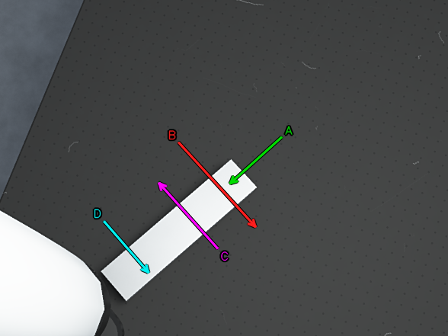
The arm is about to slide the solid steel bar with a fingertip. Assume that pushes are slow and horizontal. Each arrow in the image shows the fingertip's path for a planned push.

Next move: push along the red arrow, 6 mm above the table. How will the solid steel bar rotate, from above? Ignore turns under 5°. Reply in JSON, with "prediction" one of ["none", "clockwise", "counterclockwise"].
{"prediction": "clockwise"}
